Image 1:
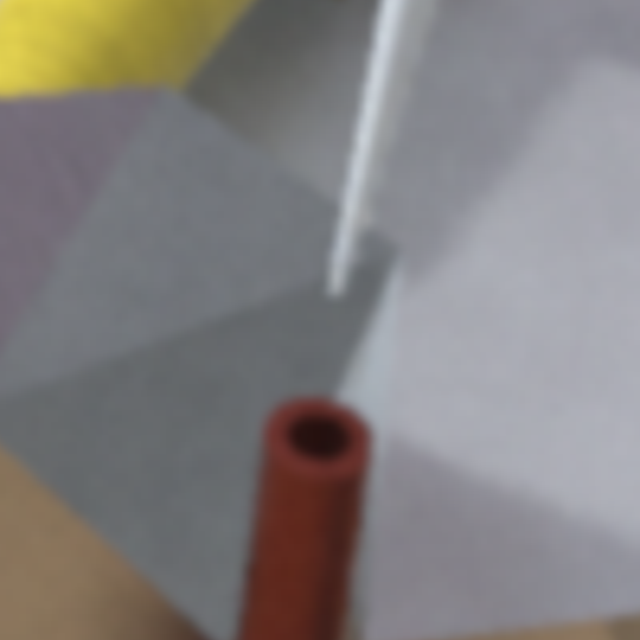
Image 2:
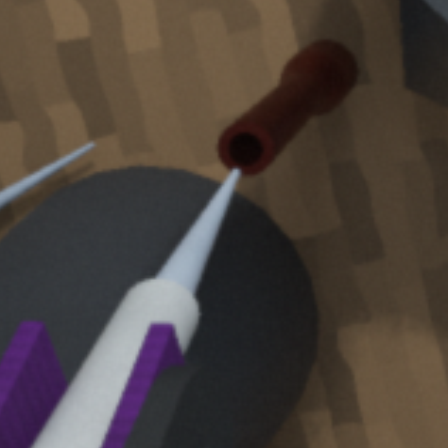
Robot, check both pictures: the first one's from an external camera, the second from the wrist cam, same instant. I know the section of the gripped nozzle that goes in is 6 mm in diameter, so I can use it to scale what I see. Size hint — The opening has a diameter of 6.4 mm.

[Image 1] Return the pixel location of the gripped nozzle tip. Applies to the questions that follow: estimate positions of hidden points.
(337, 291)
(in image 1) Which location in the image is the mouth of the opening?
(319, 437)
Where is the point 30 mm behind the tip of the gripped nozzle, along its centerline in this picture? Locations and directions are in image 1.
(400, 40)
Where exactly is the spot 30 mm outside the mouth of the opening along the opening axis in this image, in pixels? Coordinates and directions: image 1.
(352, 206)
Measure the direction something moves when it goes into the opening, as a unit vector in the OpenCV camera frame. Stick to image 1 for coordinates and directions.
[0.03, 0.77, 0.64]
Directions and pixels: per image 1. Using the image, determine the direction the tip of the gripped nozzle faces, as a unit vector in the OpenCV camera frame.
[-0.07, 0.80, 0.60]
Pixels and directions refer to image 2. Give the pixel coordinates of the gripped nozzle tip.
(236, 172)
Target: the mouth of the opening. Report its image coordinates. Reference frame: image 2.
(245, 149)
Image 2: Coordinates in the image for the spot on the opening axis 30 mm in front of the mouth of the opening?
(202, 191)
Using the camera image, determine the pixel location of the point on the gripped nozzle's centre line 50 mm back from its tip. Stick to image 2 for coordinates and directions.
(168, 298)
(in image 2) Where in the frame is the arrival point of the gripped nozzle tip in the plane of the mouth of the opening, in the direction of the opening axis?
(257, 150)
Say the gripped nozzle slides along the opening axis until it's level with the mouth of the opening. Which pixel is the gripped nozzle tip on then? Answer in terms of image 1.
(319, 419)
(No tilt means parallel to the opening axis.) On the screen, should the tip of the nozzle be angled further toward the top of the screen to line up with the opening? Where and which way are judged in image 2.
No
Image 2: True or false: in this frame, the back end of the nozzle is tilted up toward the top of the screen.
False
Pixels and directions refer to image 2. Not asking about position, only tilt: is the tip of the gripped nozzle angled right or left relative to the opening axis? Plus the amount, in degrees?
left, 3°
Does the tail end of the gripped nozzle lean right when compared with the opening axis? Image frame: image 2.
yes
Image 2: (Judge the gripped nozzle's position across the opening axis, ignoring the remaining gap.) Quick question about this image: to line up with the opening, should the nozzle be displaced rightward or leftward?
It should be displaced leftward.
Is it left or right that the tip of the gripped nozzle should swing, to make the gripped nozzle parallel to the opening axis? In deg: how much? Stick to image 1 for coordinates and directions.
right, 4°
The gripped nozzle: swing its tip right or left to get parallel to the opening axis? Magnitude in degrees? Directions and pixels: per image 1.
right, 4°
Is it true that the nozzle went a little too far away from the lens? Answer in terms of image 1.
Yes
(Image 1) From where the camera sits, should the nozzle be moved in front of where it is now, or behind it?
in front
